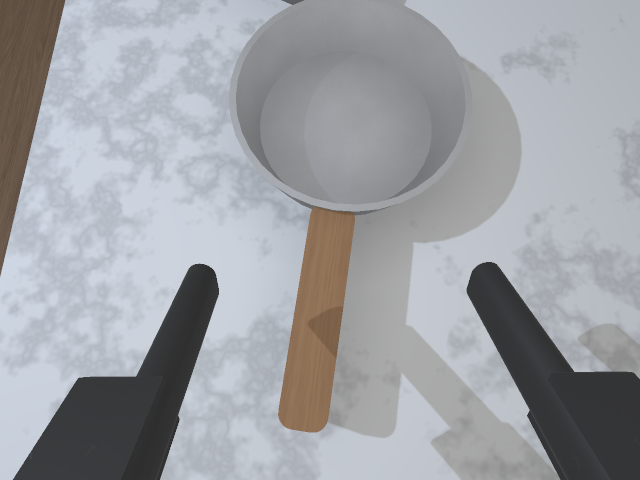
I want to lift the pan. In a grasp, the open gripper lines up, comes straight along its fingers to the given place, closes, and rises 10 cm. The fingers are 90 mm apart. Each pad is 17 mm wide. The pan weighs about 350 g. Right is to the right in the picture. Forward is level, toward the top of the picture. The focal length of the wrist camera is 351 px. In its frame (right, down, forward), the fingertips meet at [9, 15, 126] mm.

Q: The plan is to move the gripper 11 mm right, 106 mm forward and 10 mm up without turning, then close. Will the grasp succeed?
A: No.
